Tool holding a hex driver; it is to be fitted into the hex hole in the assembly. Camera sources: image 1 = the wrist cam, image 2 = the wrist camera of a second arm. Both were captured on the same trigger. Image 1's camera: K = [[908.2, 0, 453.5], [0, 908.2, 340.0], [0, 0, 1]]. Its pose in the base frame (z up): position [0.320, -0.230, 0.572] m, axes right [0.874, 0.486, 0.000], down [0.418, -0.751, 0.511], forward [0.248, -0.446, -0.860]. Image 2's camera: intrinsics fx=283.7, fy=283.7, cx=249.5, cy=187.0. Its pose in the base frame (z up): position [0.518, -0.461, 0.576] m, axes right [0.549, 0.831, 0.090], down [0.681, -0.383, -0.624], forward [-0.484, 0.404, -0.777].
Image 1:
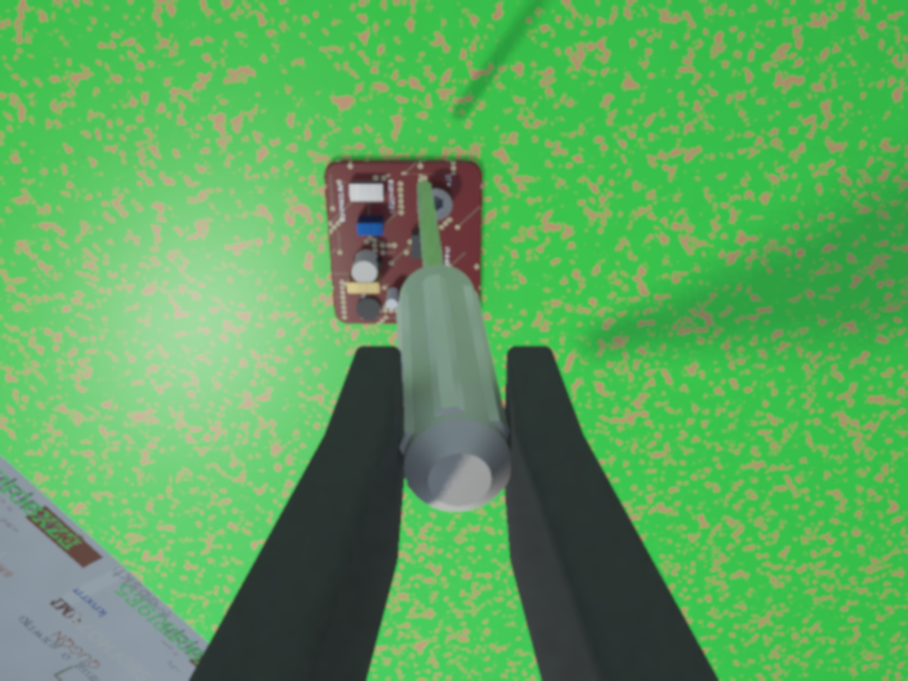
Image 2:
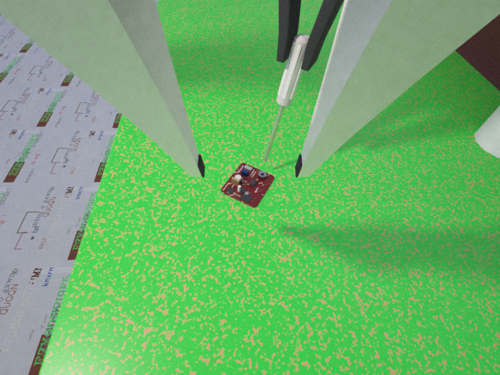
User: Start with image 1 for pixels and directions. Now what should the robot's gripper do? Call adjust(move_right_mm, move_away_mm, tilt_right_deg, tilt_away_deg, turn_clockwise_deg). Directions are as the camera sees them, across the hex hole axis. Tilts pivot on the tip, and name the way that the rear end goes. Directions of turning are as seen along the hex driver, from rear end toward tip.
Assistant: adjust(3.3, 9.4, -3, 6, 0)
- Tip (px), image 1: (423, 187)
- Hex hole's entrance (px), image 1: (435, 204)
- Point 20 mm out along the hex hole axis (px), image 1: (434, 234)
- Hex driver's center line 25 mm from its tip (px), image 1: (427, 216)
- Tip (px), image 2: (265, 160)
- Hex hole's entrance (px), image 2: (262, 174)
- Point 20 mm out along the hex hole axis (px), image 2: (264, 161)
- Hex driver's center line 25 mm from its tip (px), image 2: (270, 143)
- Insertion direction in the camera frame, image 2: [-0.09, 0.62, 0.78]
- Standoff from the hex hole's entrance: 11.6 mm
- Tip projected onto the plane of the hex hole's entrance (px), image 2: (263, 167)
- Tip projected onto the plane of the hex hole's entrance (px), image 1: (425, 171)
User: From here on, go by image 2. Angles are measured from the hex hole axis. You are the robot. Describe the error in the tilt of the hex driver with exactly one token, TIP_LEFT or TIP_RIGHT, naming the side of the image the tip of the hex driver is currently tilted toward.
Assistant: TIP_LEFT
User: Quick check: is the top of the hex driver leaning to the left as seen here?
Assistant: No.
